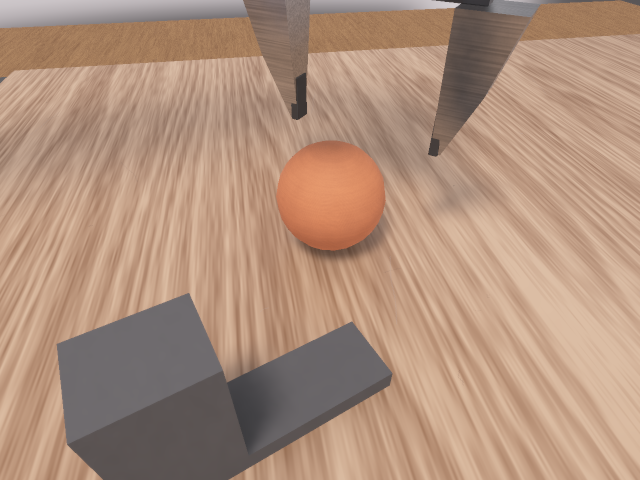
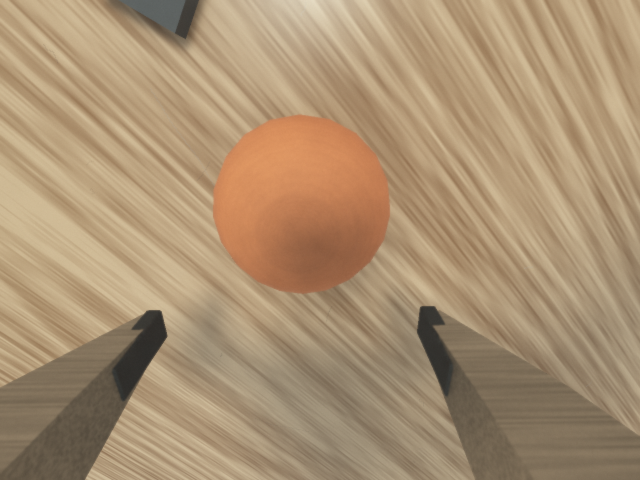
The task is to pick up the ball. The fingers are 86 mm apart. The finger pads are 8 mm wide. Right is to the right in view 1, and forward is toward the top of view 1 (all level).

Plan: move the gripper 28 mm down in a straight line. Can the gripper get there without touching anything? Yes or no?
Yes
